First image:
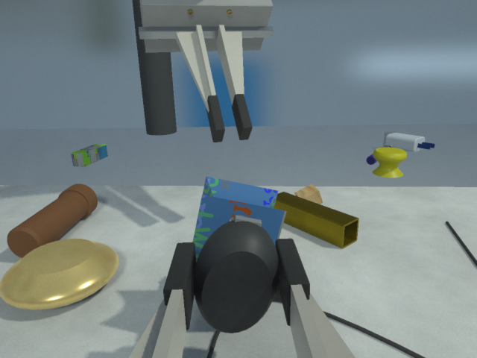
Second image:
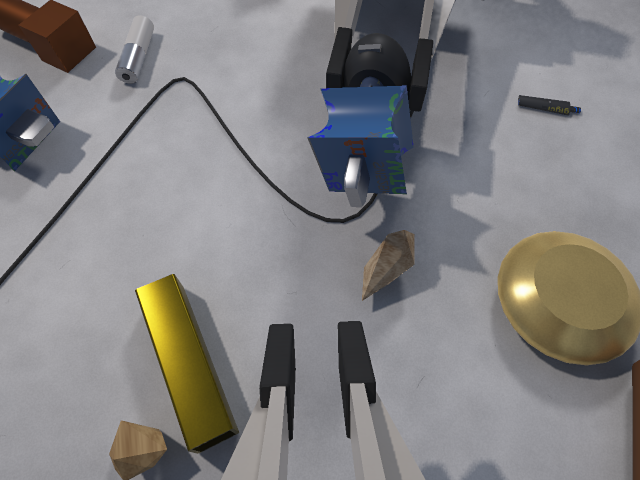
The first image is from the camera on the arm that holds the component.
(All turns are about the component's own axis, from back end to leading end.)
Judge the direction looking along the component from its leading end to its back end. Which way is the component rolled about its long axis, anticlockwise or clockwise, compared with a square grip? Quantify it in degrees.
14° anticlockwise
